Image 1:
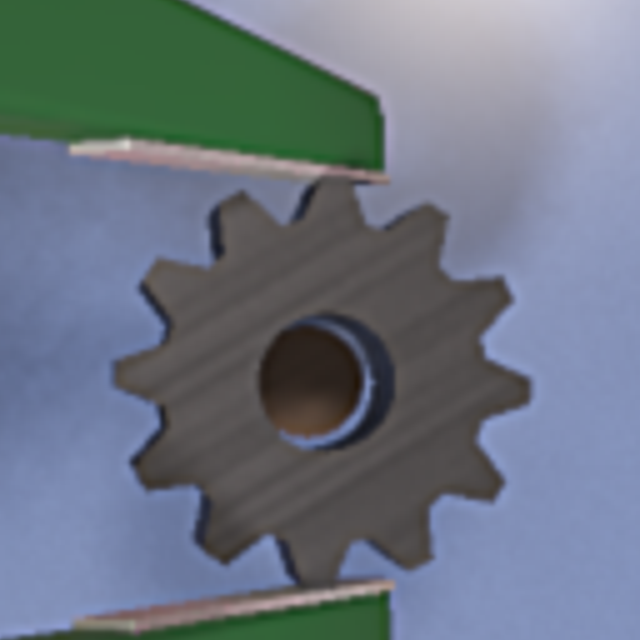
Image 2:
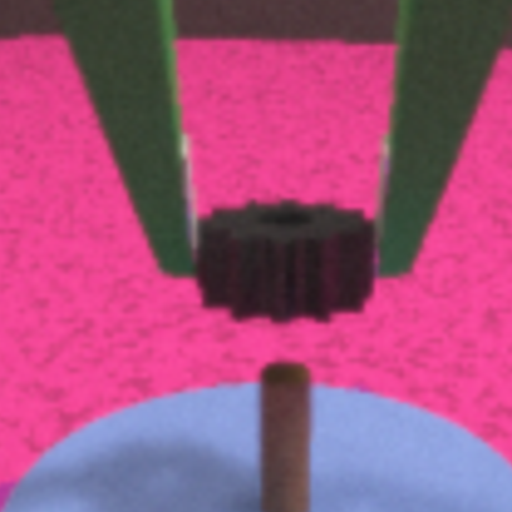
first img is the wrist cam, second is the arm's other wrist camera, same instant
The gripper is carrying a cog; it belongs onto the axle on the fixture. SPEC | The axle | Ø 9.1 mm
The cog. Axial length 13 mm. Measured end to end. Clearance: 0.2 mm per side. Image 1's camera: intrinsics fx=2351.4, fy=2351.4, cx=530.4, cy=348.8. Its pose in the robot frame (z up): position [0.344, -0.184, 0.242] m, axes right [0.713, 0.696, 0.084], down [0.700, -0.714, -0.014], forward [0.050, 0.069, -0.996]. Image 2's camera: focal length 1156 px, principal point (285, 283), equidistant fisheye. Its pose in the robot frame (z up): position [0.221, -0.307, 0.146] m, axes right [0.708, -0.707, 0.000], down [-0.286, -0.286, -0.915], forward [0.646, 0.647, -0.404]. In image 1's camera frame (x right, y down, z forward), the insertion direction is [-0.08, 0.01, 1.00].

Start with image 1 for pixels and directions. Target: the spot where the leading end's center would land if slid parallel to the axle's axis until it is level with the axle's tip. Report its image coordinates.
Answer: (309, 382)
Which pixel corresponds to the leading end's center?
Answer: (307, 382)
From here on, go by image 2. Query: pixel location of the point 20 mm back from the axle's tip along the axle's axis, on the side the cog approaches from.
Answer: (285, 262)
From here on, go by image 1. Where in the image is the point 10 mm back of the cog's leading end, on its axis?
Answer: (322, 382)
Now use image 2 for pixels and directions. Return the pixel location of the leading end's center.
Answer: (285, 297)
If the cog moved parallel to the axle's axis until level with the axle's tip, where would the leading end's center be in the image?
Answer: (285, 372)
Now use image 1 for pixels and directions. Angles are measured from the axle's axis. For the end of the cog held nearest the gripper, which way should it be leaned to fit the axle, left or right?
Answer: left
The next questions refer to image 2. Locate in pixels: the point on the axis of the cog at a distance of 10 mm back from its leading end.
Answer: (285, 237)
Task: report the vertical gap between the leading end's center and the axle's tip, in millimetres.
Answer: 13.8 mm
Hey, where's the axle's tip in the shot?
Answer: (285, 372)
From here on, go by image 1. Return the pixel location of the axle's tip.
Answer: (307, 382)
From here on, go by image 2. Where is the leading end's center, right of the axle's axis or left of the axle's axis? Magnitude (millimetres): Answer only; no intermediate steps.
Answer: 0.0 mm
